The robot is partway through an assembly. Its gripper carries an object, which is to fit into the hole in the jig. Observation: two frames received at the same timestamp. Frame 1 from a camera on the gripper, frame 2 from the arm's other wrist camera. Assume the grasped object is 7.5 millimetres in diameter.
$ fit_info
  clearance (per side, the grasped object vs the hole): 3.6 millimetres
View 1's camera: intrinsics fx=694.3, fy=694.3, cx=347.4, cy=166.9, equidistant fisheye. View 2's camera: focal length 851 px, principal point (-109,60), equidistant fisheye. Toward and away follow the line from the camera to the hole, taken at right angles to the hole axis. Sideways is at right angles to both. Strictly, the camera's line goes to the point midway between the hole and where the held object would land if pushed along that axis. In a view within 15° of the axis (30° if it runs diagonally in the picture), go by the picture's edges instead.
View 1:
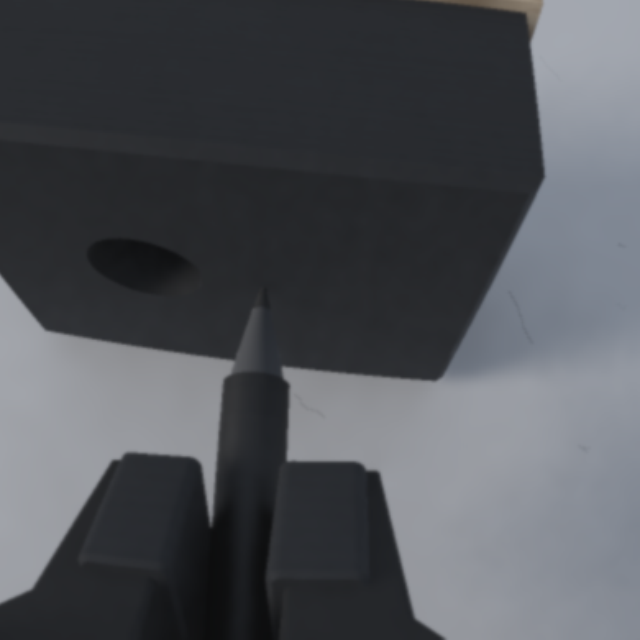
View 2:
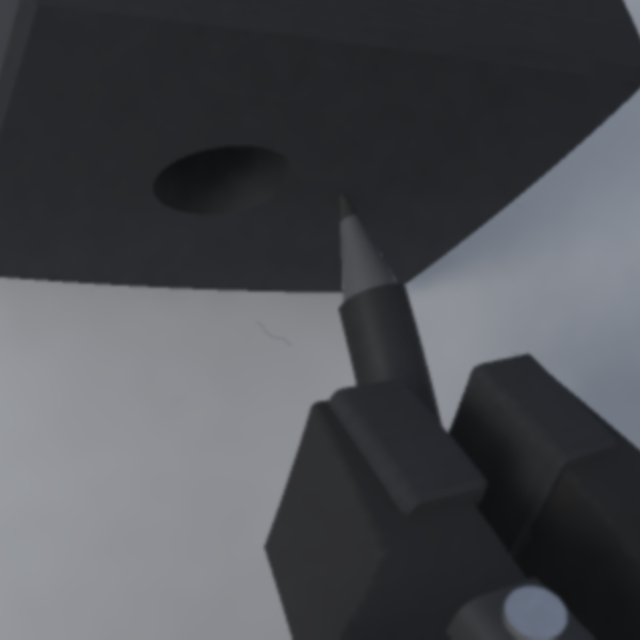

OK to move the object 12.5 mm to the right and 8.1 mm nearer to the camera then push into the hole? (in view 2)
Not yet. That move goes the wrong way. Tilt the object's rear end 6.4° to the left, pivoting on its leading end. Shift the object 12.5 mm to the left and 8.1 mm nearer to the camera. Then push it straight in.
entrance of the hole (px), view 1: (144,269)
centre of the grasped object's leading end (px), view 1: (263,288)
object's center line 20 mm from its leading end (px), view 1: (252,448)
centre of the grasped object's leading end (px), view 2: (342,195)
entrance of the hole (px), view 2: (223,182)
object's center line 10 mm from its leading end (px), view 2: (366,278)
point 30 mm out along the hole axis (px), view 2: (245,477)
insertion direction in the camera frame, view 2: [0.09, -0.81, 0.58]
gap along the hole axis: 0.2 mm
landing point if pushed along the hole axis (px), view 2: (341,194)
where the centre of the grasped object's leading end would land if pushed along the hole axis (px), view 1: (263,287)
